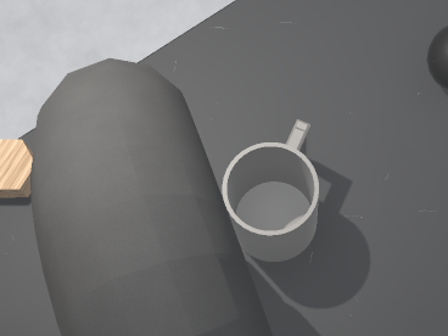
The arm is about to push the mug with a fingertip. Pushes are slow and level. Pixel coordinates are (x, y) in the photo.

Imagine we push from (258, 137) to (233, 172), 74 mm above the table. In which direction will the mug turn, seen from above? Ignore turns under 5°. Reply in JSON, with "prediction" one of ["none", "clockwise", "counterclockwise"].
{"prediction": "counterclockwise"}

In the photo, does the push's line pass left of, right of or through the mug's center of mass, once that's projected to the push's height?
Left of it

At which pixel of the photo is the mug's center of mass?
(275, 200)

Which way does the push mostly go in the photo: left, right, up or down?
down
